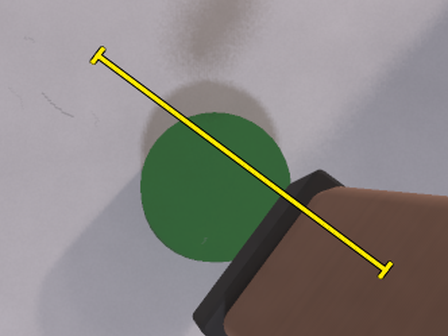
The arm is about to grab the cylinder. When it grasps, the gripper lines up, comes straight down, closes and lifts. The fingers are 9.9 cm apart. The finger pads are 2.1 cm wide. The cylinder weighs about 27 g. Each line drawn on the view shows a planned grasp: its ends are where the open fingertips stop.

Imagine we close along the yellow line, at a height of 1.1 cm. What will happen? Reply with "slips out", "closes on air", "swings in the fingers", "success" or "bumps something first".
success
